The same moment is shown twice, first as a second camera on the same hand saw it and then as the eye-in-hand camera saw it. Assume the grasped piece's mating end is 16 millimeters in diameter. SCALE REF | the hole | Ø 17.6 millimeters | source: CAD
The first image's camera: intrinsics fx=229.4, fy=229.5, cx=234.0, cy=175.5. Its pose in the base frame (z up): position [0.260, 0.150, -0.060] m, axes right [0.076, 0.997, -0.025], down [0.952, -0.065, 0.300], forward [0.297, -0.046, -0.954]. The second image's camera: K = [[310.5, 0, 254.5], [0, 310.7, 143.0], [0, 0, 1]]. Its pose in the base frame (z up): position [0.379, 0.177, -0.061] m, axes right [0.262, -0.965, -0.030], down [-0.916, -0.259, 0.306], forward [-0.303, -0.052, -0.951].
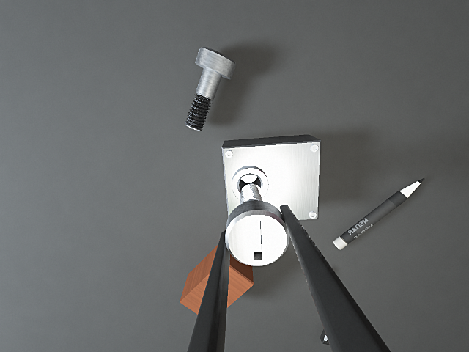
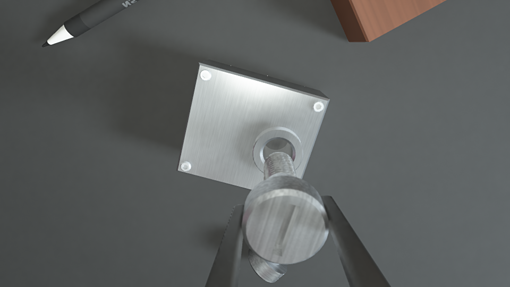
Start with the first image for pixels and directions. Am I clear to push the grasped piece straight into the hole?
Yes. It's lined up and straight, so guide it straight in.
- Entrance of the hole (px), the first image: (250, 185)
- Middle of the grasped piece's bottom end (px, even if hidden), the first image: (251, 193)
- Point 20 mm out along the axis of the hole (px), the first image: (251, 195)
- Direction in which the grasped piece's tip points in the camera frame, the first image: [0.02, -0.29, 0.96]
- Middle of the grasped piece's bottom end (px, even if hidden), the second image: (278, 165)
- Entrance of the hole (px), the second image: (277, 154)
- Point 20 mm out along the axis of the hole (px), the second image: (279, 167)
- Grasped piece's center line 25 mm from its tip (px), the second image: (280, 186)
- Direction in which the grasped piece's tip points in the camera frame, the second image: [0.03, -0.31, 0.95]
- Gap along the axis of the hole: 17.0 mm
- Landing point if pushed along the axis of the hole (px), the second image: (277, 154)
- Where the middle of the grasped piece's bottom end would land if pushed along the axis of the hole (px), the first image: (250, 185)
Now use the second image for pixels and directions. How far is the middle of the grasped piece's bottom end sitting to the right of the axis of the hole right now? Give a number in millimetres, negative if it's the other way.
-0.2
